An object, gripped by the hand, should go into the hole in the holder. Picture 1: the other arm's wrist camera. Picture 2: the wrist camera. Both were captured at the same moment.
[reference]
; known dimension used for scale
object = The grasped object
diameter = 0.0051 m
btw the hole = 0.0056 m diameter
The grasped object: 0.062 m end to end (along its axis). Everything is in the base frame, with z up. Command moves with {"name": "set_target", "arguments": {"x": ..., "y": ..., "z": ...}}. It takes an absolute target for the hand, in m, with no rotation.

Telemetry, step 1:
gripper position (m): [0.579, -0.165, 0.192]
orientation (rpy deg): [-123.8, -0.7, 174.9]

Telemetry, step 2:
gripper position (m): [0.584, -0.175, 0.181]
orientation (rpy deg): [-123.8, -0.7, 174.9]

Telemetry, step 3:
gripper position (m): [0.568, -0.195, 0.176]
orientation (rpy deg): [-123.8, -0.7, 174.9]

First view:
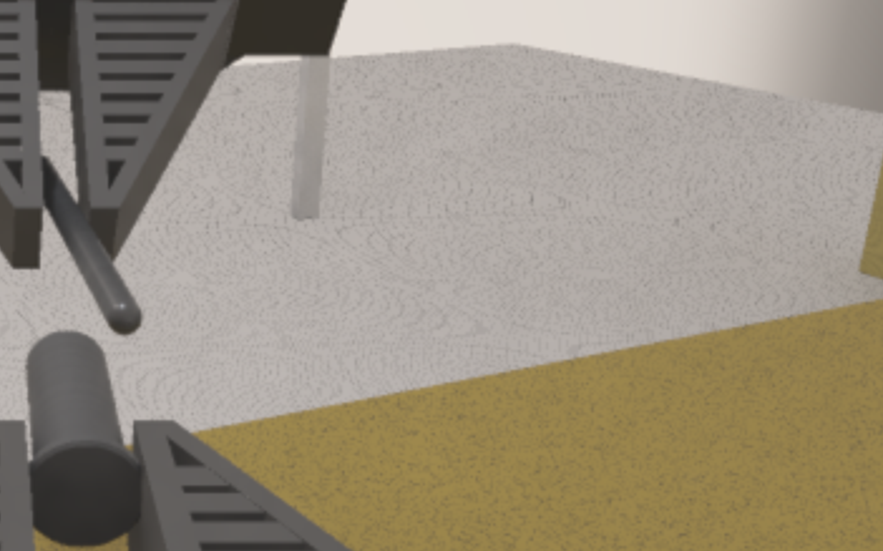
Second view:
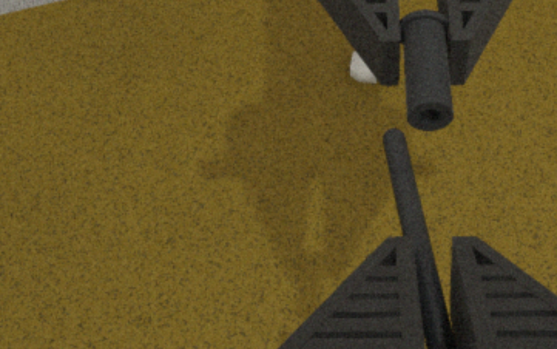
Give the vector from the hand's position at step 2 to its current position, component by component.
[-0.016, -0.020, -0.005]
